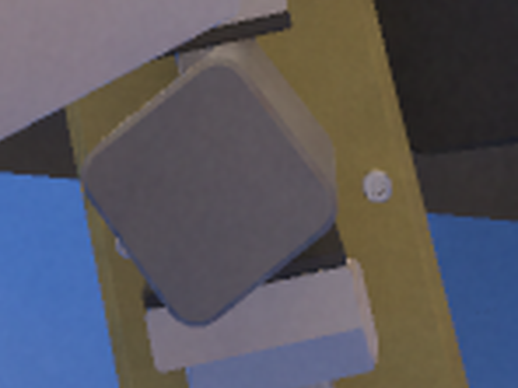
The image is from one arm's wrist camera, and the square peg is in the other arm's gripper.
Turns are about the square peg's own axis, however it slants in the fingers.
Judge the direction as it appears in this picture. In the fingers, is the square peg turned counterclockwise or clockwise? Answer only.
Counterclockwise
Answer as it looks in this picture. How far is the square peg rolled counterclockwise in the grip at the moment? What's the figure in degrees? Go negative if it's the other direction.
25
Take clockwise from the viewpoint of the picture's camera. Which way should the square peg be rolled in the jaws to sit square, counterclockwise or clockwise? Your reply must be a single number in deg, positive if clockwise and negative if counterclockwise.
25
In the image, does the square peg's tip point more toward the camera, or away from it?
Toward
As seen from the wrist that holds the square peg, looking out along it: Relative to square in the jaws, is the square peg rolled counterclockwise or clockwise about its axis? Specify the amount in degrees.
25 degrees clockwise
